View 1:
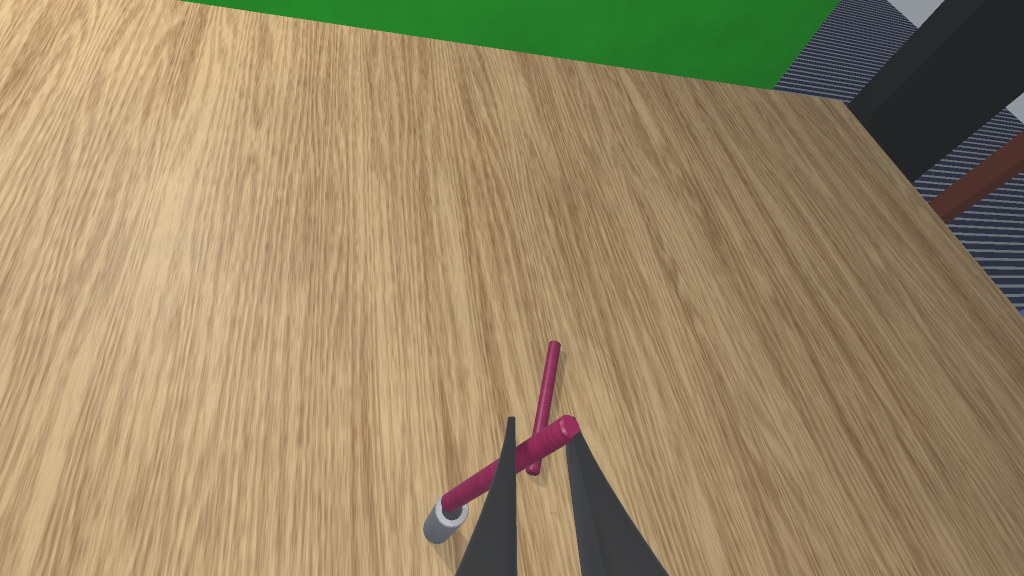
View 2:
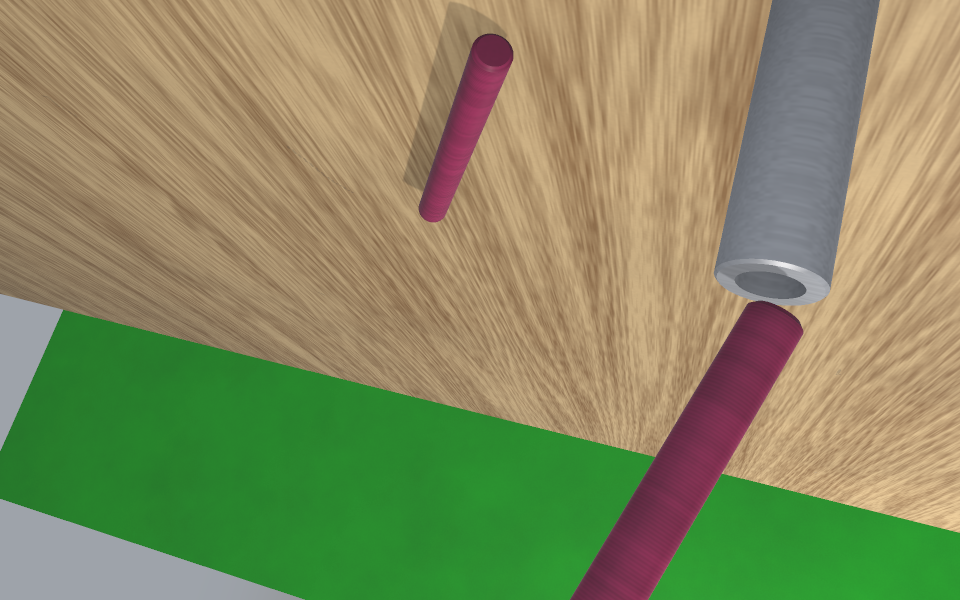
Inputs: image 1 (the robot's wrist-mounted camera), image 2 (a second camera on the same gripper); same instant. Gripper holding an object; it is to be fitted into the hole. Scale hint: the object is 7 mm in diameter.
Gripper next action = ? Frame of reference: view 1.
Tilt the object's rear end 17 degrees left and 5 degrees toward the bottom of the picture, pivoting on its tip. Move the object 2 mm right and 2 mm toward the bottom of the picture. Then guide it straight in.
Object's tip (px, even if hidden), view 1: (448, 502)
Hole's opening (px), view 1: (452, 509)
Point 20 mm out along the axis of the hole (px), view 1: (461, 497)
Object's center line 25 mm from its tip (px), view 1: (481, 482)
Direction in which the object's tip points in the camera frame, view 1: [-0.53, 0.55, 0.65]
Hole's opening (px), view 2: (769, 285)
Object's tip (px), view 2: (777, 314)
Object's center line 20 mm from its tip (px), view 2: (690, 461)
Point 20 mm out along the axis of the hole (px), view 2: (737, 454)
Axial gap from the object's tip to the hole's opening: 3 mm
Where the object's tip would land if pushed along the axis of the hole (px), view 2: (781, 293)
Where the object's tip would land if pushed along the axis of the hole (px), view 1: (447, 504)
